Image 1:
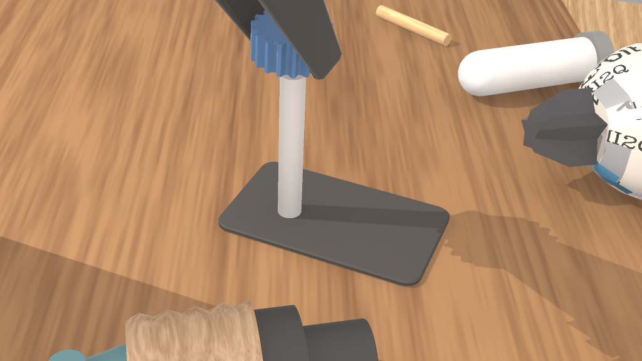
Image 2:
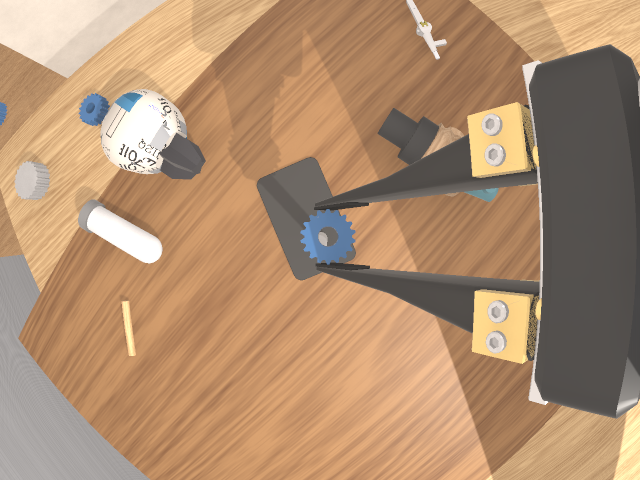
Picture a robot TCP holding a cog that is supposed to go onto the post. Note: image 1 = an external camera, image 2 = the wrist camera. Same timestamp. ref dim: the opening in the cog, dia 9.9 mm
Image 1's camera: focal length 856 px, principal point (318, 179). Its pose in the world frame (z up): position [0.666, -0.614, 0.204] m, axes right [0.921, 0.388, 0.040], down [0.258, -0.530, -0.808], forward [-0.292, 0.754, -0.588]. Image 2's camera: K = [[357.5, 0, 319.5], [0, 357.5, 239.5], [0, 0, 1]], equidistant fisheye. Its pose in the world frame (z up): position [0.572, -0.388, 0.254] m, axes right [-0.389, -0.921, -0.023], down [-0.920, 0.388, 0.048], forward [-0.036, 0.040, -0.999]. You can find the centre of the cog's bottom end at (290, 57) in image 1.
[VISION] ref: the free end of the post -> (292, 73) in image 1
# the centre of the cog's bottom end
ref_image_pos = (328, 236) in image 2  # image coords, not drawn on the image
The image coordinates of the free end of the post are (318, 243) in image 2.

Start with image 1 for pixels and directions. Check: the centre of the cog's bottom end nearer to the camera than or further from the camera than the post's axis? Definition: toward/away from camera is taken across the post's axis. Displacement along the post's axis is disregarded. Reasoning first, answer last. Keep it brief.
Leading end at (290, 57), post at (292, 73)
Gap along the axis ≈ 9.6 mm
Pushed straight on, it lands at (290, 82)
Its miss has a component of 9.3 px nearer to the camera
Scale that way ≈ 1.46 px/mm
Offset = 9.3 / 1.46 = 6.4 mm
=> nearer
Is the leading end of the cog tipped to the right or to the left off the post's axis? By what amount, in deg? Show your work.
Leading end at (290, 57)
10 mm back along its center line: (292, 29)
If it were straight, that would be at (291, 29)
The difference has a component of 0.8 px to the right
At about 3.12 px/mm, that's 0.8 / 3.12 = 0.3 mm
Its back end leans asin(0.3 / 10) = 2° that way, so its leading end points to the left
=> left, 2 degrees
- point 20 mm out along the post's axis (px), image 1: (294, 19)
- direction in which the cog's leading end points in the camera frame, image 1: [-0.07, 0.79, 0.61]
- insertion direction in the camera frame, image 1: [-0.04, 0.81, 0.59]
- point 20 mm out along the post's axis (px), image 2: (317, 245)
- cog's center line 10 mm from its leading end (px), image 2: (328, 236)
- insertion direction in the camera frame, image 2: [0.02, -0.05, 1.00]
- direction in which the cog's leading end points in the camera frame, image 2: [0.02, -0.01, 1.00]
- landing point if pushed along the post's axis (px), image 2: (328, 235)
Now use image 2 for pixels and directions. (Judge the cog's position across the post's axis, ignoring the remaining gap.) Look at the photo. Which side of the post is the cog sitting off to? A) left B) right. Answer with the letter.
B
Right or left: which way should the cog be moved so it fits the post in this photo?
left
